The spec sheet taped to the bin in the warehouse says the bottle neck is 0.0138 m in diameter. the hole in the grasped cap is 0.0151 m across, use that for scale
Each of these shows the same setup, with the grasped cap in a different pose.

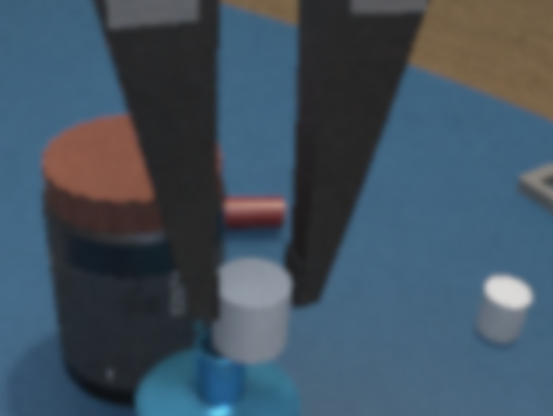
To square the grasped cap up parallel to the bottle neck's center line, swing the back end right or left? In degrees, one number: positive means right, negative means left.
0.1

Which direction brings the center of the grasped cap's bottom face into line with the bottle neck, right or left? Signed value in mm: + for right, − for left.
-7

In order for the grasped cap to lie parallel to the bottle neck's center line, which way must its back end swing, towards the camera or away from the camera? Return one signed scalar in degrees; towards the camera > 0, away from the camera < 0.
-1.0

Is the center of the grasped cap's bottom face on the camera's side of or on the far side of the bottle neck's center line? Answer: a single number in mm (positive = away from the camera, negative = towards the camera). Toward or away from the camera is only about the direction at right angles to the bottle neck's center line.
2
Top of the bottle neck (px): (221, 343)
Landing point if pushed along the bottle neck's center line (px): (249, 339)
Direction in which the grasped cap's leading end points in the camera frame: [0.04, 0.73, 0.69]

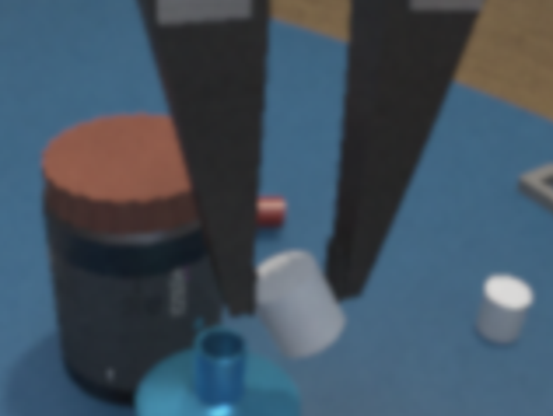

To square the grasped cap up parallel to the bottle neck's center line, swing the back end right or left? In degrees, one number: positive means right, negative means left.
29.4

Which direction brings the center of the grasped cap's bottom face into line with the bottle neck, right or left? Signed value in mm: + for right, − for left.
-23

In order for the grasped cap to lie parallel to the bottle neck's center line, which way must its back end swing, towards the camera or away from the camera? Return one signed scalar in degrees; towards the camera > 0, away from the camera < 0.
3.2
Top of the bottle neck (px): (221, 343)
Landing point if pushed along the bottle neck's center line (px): (308, 345)
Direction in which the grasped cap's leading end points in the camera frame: [0.51, 0.72, 0.48]
